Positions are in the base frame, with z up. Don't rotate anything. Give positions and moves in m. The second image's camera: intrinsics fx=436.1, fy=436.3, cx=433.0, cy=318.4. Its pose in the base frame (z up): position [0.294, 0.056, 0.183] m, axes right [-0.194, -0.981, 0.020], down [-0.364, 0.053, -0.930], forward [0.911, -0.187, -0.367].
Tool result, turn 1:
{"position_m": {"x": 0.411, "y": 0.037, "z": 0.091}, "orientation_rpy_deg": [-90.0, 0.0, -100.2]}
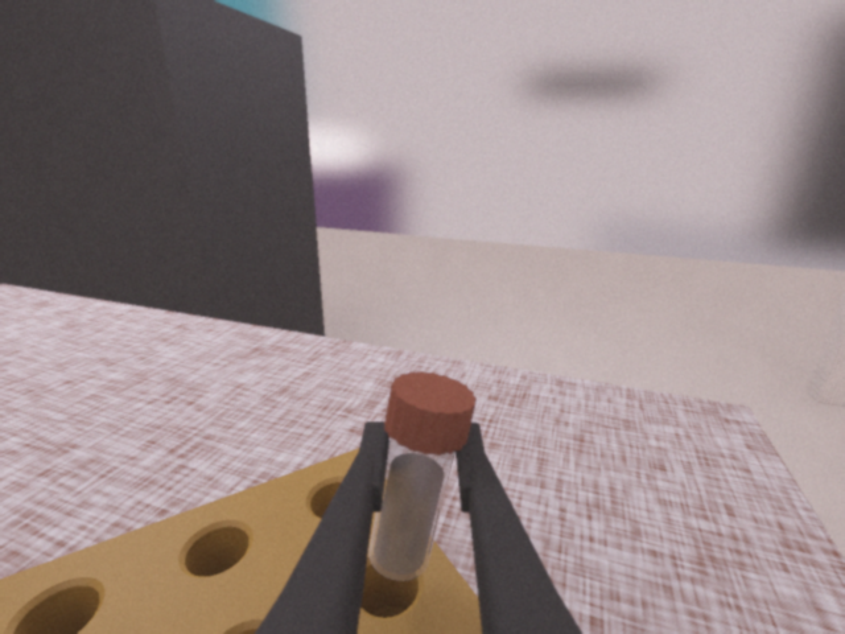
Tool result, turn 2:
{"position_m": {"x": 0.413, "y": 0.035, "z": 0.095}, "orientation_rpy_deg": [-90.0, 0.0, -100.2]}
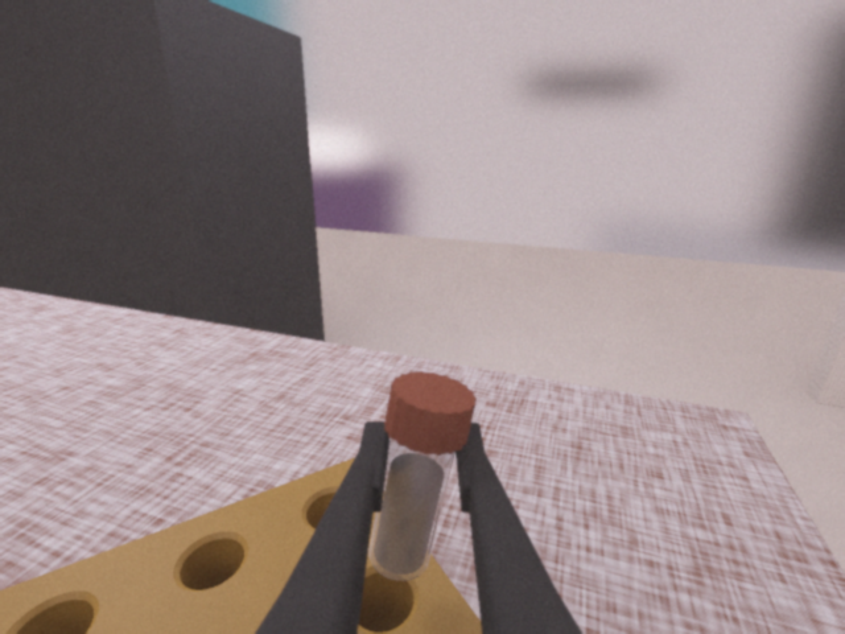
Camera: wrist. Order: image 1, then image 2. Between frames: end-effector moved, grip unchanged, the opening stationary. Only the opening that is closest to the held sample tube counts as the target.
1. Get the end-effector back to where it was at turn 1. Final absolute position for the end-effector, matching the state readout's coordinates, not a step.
{"x": 0.411, "y": 0.037, "z": 0.091}

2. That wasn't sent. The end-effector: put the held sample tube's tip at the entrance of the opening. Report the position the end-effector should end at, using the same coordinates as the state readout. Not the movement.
{"x": 0.413, "y": 0.041, "z": 0.076}

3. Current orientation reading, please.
[-90.0, 0.0, -100.2]
